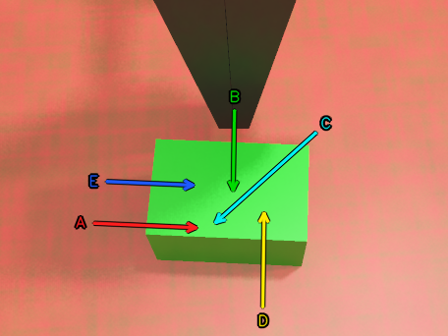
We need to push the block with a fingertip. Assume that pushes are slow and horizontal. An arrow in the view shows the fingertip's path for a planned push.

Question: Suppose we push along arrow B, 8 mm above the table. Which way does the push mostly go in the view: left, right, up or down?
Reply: down

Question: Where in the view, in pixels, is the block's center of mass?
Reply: [230, 204]

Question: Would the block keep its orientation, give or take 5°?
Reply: Yes.
